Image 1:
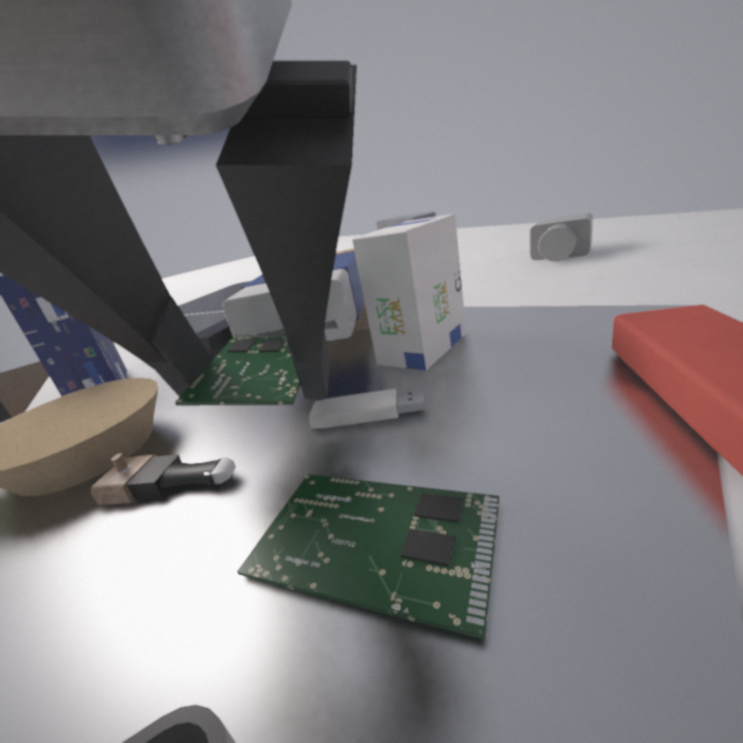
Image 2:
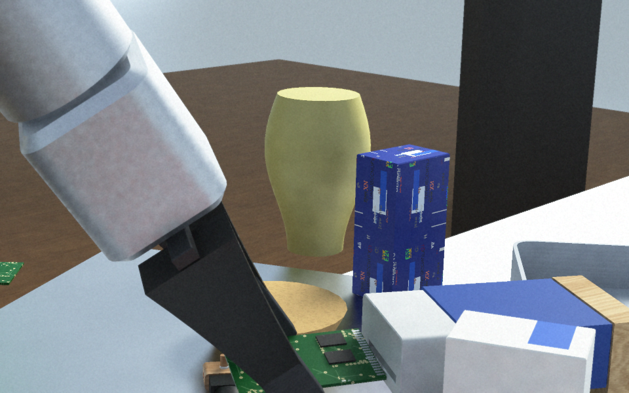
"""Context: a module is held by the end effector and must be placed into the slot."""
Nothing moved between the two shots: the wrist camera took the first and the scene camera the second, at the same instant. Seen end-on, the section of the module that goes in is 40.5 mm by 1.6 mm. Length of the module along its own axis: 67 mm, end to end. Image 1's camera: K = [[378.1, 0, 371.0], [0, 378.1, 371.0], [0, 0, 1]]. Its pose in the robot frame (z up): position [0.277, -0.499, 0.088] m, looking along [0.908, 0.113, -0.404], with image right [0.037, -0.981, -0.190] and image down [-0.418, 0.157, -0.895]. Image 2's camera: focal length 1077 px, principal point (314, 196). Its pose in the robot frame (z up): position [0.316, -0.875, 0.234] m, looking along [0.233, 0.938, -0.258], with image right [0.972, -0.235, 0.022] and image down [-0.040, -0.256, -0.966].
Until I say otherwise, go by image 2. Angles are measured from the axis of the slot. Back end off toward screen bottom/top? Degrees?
Toward screen bottom, 2°
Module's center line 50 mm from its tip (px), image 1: (248, 381)
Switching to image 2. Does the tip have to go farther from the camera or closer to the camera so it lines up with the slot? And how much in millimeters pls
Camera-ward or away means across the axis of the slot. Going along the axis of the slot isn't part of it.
Closer, 9 mm
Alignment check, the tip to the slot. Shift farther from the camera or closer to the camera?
Closer
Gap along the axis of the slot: 1 mm
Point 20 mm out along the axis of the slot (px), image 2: (338, 364)
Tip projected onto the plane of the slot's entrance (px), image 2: (374, 352)
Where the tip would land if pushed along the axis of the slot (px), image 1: (276, 335)
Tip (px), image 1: (276, 336)
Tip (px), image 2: (372, 353)
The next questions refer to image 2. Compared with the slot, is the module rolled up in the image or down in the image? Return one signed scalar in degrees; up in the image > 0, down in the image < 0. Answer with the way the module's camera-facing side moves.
-11
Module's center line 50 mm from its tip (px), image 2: (267, 365)
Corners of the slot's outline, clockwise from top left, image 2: (367, 338), (395, 376), (395, 384), (367, 346)
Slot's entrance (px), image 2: (380, 360)
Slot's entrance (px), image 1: (295, 331)
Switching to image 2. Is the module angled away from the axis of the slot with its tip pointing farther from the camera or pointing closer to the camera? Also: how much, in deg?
Farther, 2°
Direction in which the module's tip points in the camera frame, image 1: [-0.01, -0.43, 0.90]
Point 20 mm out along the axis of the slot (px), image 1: (285, 345)
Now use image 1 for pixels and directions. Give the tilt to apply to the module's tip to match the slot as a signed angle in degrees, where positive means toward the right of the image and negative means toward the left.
+3°
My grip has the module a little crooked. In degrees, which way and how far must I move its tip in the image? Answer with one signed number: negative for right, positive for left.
-3°
